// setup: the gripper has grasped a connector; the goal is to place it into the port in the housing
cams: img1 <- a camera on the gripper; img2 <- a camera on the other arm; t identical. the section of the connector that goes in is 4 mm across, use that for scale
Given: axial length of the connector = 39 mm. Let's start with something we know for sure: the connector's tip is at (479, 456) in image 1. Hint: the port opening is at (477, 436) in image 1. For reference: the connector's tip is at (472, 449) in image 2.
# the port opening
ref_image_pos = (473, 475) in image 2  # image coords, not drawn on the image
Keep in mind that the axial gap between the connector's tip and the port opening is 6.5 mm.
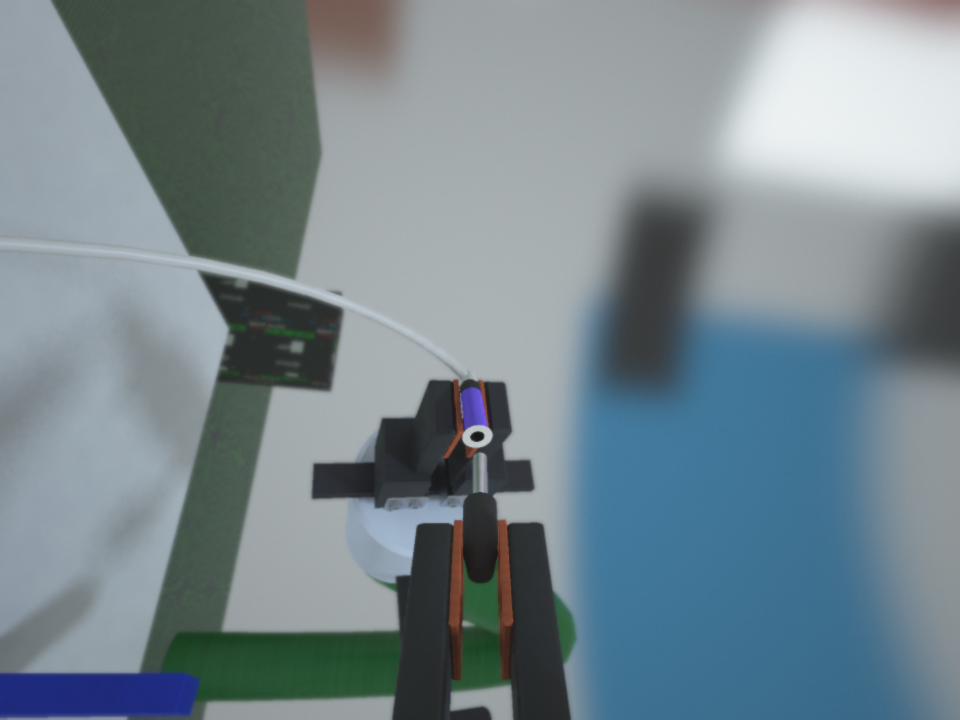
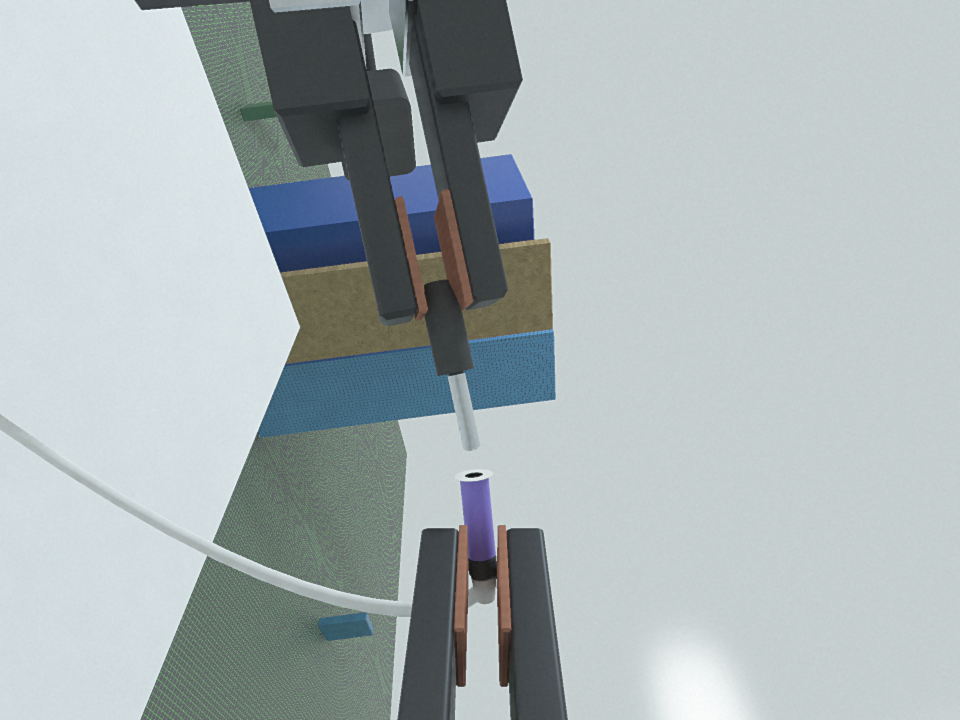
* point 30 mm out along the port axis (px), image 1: (490, 521)
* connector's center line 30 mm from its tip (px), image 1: (480, 543)
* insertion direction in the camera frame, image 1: [-0.11, -0.57, 0.81]
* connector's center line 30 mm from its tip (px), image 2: (444, 320)
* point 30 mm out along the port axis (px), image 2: (461, 346)
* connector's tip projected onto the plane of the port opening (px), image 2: (475, 477)
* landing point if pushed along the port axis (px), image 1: (477, 440)

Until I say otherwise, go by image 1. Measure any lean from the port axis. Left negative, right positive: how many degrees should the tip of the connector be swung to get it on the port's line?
-5.6°

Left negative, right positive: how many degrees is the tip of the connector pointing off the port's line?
5.6°

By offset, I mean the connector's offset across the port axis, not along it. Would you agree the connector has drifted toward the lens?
No

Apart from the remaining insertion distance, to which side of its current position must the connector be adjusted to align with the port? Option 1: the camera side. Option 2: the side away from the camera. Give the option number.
1

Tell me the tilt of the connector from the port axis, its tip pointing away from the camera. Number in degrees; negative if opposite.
4.8

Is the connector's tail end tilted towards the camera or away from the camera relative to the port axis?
towards

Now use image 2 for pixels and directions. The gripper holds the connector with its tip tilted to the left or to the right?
The tip is tilted to the right.

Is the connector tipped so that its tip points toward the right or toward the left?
Its tip points toward the right.

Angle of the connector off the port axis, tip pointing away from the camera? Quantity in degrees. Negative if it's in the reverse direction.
-3.2

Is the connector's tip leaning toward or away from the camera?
It's leaning toward the camera.
